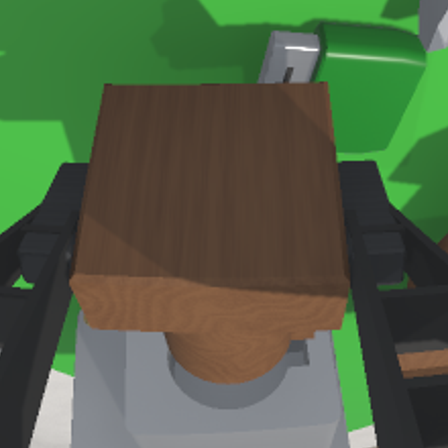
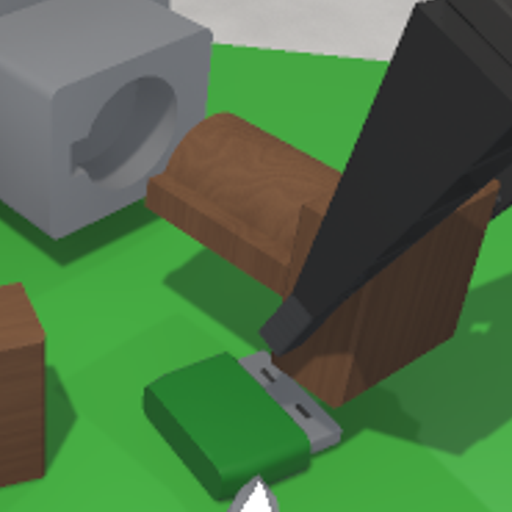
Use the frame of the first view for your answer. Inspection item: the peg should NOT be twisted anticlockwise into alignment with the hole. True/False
False
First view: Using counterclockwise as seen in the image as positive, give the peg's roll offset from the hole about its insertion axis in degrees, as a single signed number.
-4
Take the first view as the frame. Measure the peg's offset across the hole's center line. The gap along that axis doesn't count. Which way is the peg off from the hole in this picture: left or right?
right
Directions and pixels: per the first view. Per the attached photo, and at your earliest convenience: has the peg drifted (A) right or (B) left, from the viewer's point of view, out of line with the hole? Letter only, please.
A
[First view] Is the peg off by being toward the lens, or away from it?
Toward the lens, 3.8 mm.
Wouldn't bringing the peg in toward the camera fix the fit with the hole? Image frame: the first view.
No
